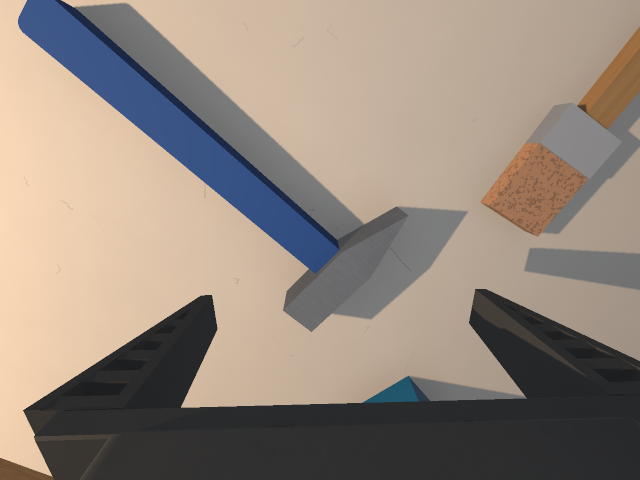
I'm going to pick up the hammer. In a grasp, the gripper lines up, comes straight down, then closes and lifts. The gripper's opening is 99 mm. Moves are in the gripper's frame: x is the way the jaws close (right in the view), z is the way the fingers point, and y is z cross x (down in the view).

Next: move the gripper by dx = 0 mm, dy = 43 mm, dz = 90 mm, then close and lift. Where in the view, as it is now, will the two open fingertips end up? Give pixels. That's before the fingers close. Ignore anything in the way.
[264, 292] and [397, 289]

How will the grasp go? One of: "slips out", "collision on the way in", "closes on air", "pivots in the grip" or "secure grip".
pivots in the grip
